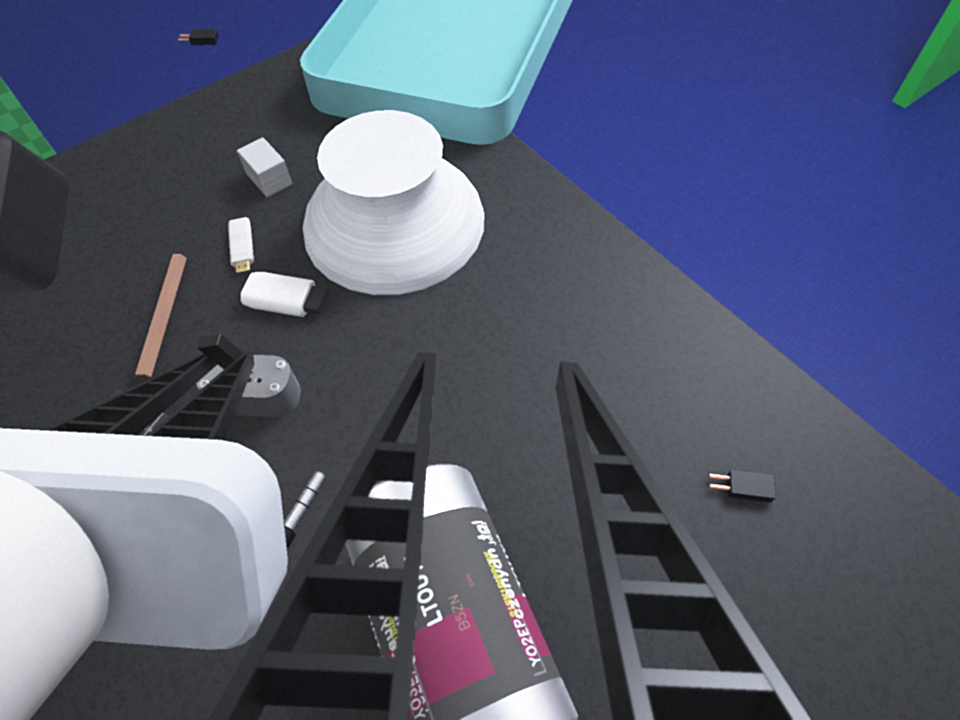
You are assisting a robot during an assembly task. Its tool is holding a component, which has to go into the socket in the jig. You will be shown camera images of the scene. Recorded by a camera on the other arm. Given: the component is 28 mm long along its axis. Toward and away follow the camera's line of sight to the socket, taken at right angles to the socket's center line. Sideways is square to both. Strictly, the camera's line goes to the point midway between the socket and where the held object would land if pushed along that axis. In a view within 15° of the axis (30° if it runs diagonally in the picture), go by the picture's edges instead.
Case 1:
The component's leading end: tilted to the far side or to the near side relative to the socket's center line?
near side

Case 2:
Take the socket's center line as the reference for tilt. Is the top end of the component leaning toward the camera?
No

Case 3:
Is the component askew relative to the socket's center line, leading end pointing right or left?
right

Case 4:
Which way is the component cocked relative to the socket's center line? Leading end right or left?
right
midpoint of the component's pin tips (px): [247, 372]
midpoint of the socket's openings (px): [253, 379]
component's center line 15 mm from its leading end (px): [227, 356]
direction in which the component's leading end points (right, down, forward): [0.35, 0.51, 0.79]
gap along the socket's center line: 8.5 mm
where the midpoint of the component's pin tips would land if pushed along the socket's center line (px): [253, 381]
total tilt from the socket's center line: 18°
